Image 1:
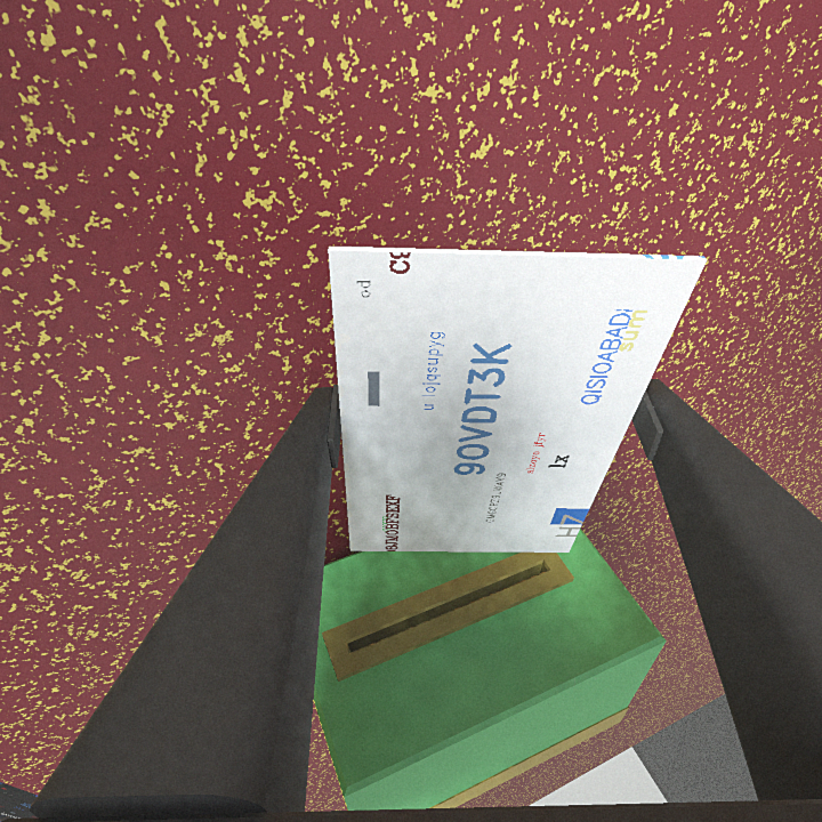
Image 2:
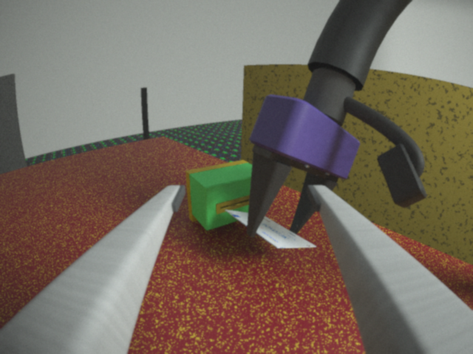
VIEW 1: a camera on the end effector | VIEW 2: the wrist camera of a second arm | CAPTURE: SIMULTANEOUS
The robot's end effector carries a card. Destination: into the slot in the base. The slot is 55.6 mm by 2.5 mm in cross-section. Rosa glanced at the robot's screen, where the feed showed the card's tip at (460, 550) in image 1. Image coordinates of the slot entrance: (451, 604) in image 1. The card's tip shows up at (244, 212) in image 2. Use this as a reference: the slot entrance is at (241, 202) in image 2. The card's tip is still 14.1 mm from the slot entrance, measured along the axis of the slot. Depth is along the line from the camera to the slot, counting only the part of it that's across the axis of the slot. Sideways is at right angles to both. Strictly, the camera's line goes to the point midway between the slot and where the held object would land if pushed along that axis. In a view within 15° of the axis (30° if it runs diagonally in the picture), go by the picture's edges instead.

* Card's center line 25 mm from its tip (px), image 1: (471, 493)
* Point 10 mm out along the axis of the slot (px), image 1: (453, 583)
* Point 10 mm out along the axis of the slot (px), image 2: (246, 206)
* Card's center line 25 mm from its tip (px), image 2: (257, 221)
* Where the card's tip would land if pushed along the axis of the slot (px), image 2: (238, 207)
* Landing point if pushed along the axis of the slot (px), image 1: (458, 580)

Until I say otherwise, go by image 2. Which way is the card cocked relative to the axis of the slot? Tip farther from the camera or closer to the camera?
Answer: Farther

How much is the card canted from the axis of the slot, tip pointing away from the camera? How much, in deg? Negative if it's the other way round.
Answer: +5

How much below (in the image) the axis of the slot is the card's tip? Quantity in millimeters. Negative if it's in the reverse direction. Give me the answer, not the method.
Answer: +7.0

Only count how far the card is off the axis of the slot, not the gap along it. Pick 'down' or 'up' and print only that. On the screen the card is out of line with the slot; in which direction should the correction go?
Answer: up

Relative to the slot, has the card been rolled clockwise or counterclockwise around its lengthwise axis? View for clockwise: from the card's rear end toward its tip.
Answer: Clockwise

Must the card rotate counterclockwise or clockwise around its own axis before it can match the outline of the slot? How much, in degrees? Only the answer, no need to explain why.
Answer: 23° counterclockwise

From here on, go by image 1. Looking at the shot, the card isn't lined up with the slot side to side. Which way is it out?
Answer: Right

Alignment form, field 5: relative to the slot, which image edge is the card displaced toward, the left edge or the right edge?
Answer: Right edge
